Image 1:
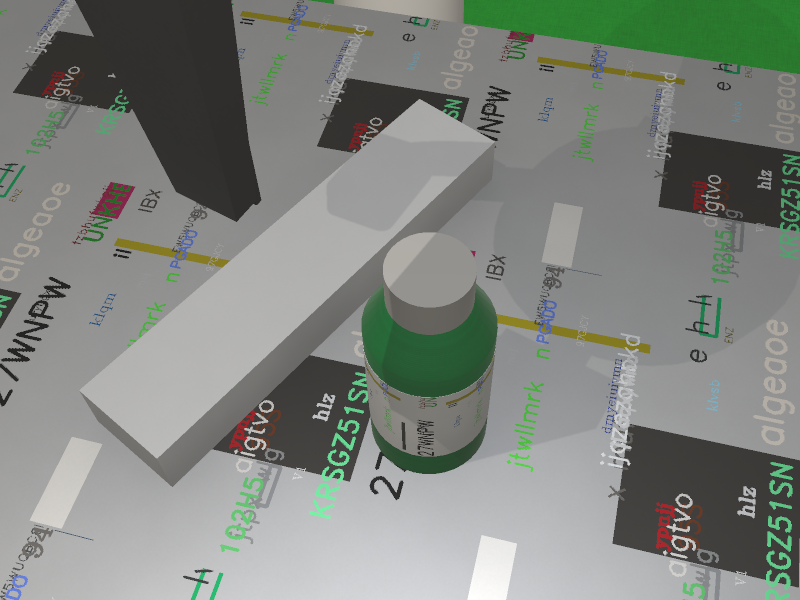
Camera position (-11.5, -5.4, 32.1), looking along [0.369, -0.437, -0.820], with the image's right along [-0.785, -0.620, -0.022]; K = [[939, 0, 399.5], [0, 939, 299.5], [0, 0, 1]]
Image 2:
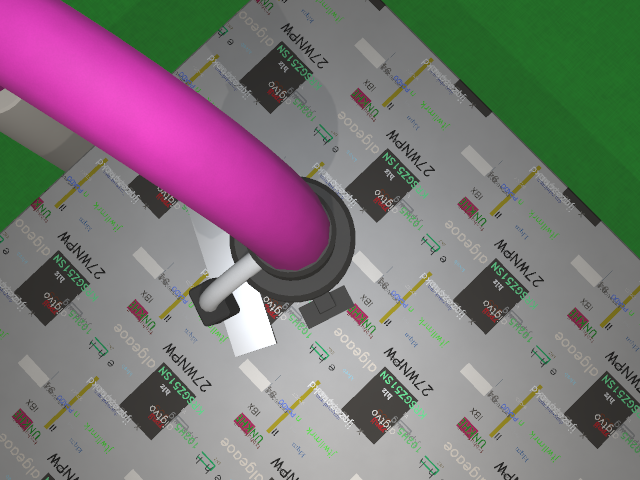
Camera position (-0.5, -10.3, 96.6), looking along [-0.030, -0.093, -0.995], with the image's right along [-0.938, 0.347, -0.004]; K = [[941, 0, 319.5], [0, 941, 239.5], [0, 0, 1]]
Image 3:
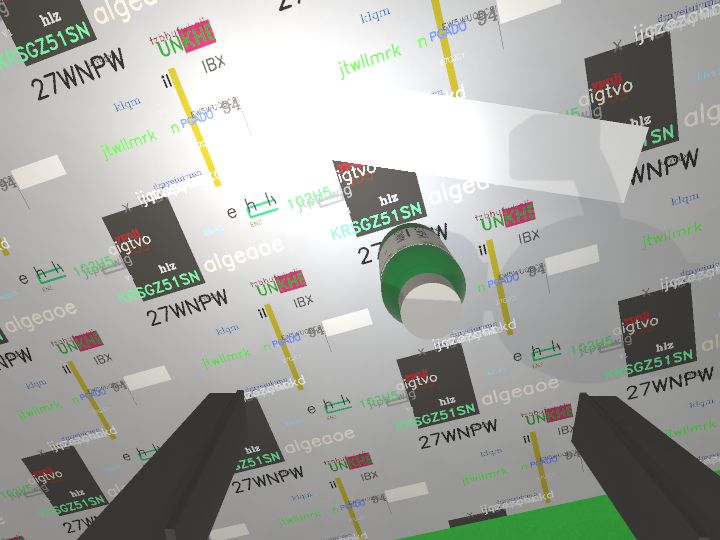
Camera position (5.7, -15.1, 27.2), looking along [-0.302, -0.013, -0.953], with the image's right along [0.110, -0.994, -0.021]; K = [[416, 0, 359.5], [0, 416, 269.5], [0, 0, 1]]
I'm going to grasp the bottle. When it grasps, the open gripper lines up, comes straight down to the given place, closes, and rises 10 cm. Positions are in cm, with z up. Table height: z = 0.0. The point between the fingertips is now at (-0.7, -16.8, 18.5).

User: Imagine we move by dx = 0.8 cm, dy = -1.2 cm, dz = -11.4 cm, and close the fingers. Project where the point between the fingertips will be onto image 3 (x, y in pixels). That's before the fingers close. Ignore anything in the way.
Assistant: (413, 260)

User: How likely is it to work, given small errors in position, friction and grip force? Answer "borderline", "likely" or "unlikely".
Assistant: unlikely

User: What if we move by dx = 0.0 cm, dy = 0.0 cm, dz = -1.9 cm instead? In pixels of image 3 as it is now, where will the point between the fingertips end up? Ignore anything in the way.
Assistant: (403, 374)

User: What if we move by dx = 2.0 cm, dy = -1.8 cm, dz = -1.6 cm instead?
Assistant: (481, 321)

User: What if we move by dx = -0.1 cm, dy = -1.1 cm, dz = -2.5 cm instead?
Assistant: (437, 369)

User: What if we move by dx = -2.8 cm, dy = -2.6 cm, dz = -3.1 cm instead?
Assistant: (464, 436)
